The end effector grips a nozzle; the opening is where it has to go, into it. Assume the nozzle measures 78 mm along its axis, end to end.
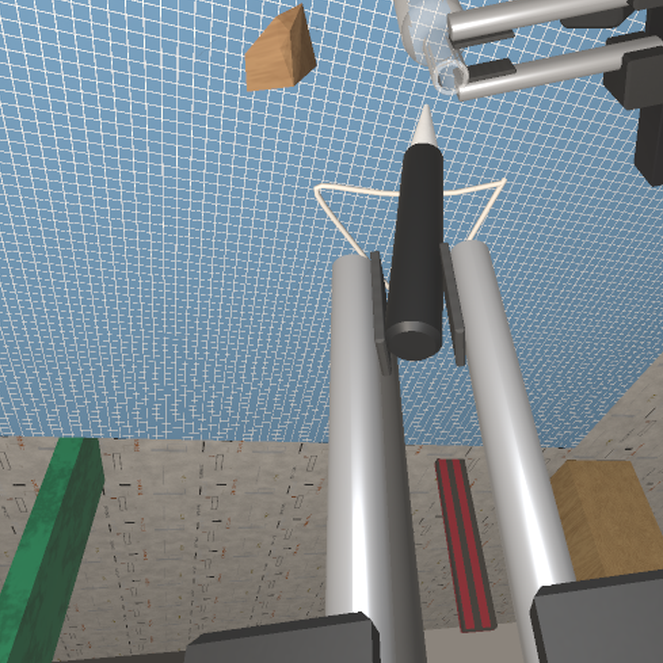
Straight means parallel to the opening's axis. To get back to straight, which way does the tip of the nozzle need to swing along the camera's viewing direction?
Toward the camera
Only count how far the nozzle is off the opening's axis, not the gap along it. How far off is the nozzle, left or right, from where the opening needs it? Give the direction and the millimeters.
8.6 mm left
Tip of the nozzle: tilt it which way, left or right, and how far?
7° to the left
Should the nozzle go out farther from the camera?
Yes
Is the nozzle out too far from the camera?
No
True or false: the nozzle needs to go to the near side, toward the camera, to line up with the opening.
False
